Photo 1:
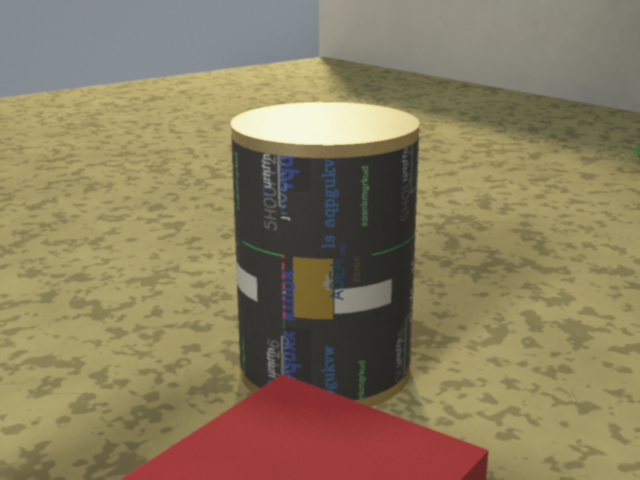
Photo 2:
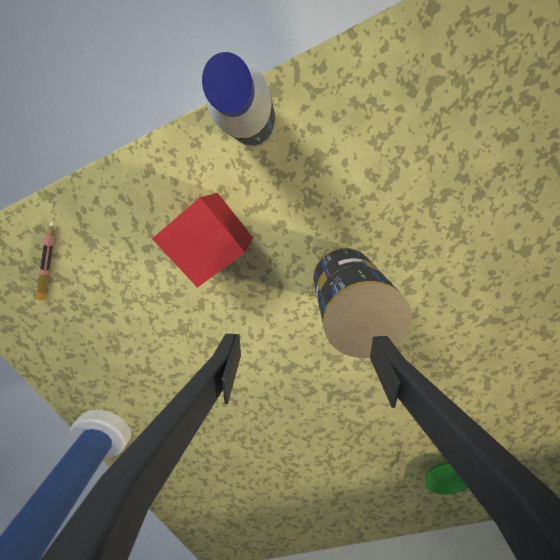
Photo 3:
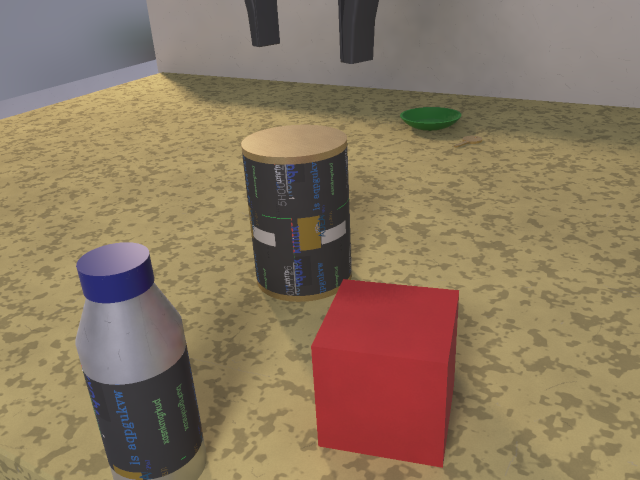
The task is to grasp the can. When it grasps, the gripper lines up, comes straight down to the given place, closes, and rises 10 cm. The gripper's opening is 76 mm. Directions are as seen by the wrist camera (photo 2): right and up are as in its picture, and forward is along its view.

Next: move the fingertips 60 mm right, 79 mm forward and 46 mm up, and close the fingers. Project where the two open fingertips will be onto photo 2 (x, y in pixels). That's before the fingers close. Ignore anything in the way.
[321, 270] and [408, 271]

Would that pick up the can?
No.
